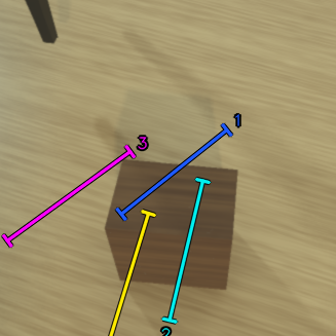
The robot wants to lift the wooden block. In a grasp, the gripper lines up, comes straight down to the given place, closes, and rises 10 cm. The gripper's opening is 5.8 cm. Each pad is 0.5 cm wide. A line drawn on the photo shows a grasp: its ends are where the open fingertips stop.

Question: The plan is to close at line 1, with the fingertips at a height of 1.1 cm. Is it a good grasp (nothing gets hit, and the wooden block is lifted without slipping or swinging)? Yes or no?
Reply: No
